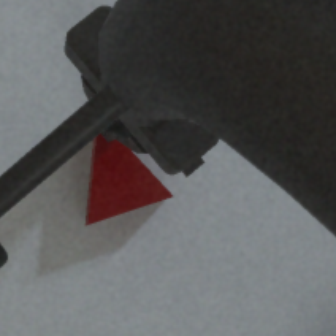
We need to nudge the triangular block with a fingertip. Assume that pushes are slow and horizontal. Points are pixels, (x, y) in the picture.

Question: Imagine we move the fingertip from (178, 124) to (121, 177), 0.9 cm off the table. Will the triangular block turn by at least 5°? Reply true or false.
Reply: false
